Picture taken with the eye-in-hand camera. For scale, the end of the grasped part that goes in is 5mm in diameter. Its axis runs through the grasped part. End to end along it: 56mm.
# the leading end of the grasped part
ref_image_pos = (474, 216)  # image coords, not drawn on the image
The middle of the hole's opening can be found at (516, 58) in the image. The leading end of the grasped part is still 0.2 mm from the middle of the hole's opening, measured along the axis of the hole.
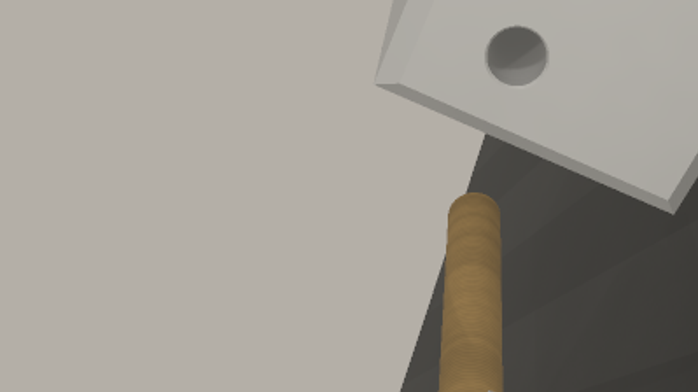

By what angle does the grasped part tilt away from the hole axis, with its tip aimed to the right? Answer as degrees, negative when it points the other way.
-1
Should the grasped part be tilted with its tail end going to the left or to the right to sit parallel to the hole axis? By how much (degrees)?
Left, 1 degree
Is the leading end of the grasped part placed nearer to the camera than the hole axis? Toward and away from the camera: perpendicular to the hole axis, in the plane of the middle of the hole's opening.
No
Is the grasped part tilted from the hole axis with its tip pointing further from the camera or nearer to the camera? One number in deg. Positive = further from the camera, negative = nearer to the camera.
+1
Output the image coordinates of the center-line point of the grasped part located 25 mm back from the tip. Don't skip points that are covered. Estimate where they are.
(471, 367)
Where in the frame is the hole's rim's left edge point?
(486, 56)
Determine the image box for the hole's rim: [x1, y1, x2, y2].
[486, 28, 546, 87]
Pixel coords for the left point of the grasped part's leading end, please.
(448, 215)
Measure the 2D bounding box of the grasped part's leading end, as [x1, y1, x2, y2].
[448, 192, 500, 239]
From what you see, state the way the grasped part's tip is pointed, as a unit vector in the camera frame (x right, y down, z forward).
[0.02, -0.65, 0.76]
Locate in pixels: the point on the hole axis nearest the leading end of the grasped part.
(516, 59)
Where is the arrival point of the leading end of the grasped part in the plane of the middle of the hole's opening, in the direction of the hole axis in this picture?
(474, 215)
